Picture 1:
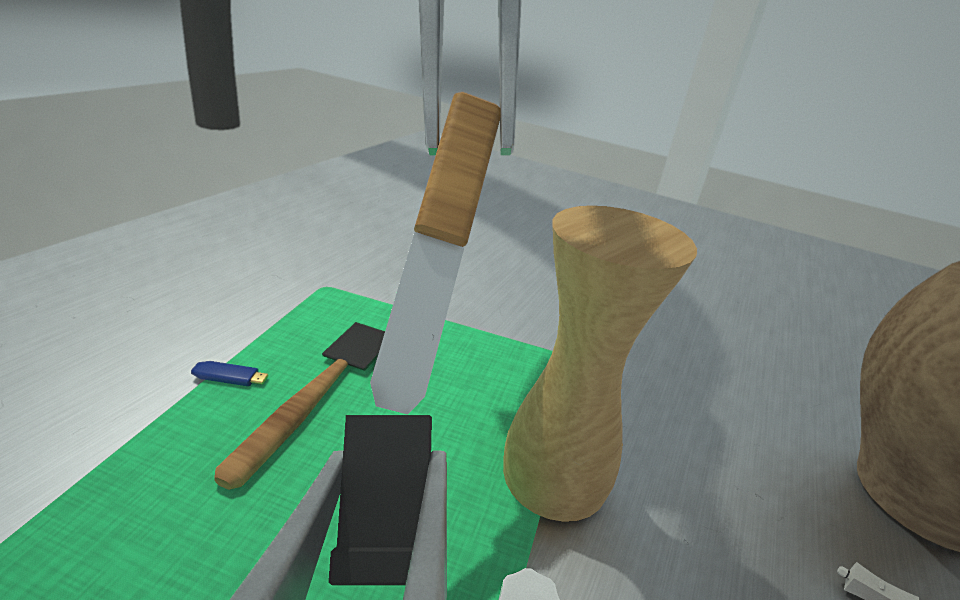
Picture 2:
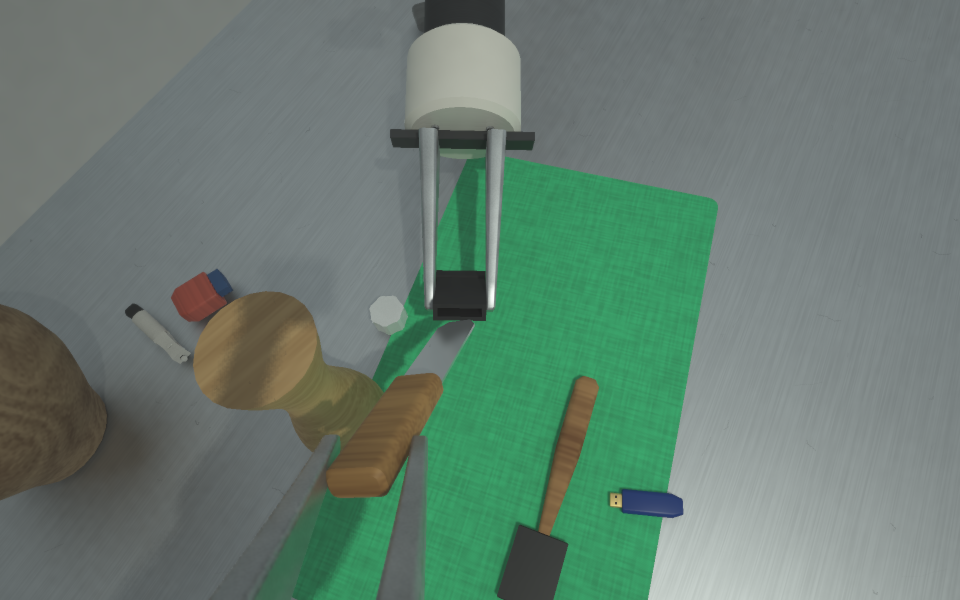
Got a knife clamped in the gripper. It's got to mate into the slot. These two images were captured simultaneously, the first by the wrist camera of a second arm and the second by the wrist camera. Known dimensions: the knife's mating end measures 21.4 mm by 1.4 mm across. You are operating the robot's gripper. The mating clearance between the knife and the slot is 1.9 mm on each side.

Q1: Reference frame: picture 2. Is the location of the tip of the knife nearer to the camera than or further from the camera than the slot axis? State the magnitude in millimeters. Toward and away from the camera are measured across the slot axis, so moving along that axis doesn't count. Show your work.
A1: Picture 2: tip at (459, 321), slot at (459, 312)
Picture 1: tip at (391, 410), slot at (389, 415)
Let g be the gap along the axis, d the offset away from picture 2's camera, and s the offset to the right in picture 2
s ≈ 0.3 mm
In picture 2 it looks 5.0 mm out along the axis: 0.4 g + 0.92 d = 5.0
In picture 1 it looks 2.0 mm out along the axis: 1.0 g - 0.07 d - 0.01 s = 2.0
Solving: g = 2.3 mm, d = 4.4 mm
Final answer: further, 4.4 mm
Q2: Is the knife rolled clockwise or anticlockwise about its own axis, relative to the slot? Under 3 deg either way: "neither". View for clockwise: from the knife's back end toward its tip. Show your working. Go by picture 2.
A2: Across its tip, its midline runs from (449, 322) to (470, 319)
Matched to the slot, that would run from (449, 320) to (470, 322)
So it's rolled about 14° anticlockwise
Final answer: anticlockwise
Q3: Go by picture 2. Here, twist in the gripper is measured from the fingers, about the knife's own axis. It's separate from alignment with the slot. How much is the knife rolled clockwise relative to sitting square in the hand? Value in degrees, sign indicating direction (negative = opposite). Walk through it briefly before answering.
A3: Across its tip, its midline runs from (449, 322) to (470, 319)
Square in the fingers, that would run from (449, 320) to (470, 322)
So it's rolled about 14° anticlockwise
Final answer: -14
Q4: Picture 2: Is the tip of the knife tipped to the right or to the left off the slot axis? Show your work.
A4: Tip at (459, 321)
50 mm back along its center line: (433, 362)
If it were straight, that would be at (457, 364)
The difference has a component of 24.4 px to the left
At about 2.09 px/mm, that's 24.4 / 2.09 = 11.7 mm
Its back end leans asin(11.7 / 50) = 14° that way, so its tip points to the right
Final answer: right
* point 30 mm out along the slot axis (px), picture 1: (393, 336)
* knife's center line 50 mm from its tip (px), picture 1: (426, 287)
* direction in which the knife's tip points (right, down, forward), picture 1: [-0.23, 0.94, -0.27]
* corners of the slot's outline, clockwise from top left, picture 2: (437, 307), (482, 308), (481, 317), (437, 316)
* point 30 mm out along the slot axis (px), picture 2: (458, 335)
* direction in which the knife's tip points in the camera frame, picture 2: [0.22, -0.36, 0.91]
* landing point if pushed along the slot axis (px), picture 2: (459, 319)
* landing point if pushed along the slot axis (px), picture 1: (391, 416)
